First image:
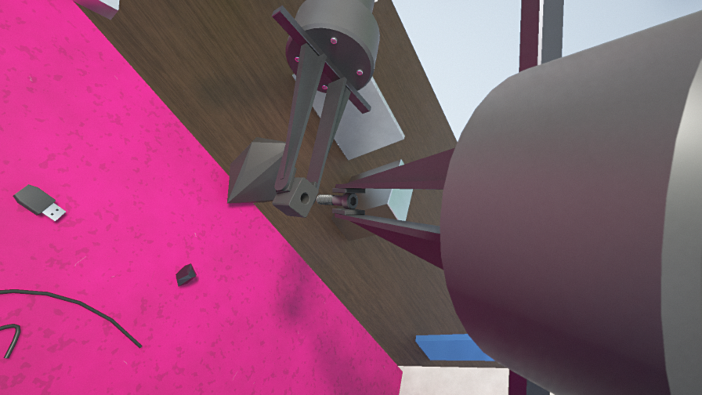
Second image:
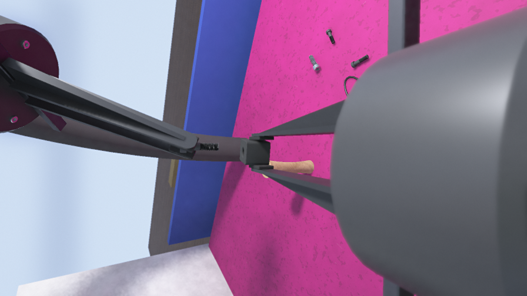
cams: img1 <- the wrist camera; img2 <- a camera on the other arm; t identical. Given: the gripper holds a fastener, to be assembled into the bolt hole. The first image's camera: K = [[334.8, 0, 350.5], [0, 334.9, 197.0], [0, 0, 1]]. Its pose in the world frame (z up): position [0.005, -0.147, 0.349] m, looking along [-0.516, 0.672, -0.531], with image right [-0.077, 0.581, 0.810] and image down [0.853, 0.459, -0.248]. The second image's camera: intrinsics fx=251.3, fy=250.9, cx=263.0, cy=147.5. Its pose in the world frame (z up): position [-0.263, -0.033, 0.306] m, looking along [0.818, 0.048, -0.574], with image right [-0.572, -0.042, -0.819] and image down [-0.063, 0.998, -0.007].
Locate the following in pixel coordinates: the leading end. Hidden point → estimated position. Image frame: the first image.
(320, 199)
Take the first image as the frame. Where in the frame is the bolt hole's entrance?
(305, 198)
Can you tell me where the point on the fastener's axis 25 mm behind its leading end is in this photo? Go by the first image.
(351, 201)
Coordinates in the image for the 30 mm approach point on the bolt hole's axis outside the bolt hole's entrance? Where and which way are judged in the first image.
(339, 200)
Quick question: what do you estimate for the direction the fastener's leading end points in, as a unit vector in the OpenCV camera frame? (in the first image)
[-0.75, -0.03, 0.67]
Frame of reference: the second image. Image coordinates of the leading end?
(218, 147)
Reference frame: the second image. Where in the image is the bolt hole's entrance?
(242, 152)
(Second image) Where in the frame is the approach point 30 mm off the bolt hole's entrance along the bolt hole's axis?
(201, 151)
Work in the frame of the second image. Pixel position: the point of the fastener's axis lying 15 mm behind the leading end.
(197, 146)
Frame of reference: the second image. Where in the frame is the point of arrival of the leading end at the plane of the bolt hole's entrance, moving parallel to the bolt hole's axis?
(242, 147)
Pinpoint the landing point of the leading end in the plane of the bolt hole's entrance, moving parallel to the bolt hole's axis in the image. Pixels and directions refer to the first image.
(300, 198)
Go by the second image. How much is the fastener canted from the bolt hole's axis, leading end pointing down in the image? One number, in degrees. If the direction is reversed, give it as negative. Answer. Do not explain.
0
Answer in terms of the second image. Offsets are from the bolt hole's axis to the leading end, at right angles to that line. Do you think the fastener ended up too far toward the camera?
No
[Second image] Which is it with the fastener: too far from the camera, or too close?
Too far from the camera, 1.5 mm.
